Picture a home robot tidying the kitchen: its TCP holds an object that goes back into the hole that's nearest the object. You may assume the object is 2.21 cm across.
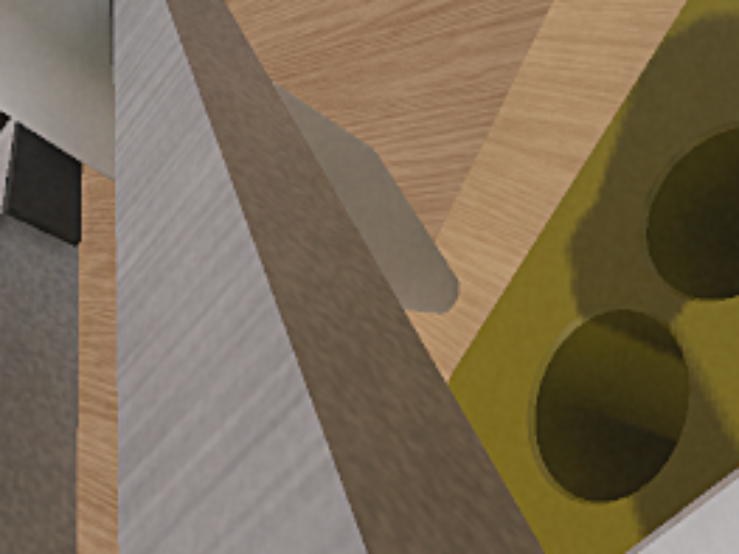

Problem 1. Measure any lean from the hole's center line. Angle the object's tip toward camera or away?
toward
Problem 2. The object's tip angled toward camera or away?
away
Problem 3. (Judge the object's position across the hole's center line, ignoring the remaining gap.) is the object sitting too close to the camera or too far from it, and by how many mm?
too far from the camera, 1 mm
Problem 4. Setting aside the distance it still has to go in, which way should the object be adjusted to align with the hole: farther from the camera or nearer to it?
Nearer
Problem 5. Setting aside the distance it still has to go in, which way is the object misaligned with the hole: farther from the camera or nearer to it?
Farther
